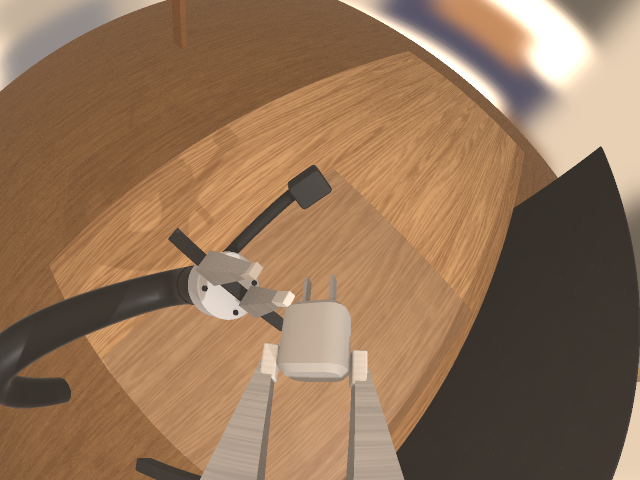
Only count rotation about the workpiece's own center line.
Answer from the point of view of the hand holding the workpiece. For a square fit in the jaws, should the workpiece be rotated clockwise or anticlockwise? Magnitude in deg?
18 degrees clockwise
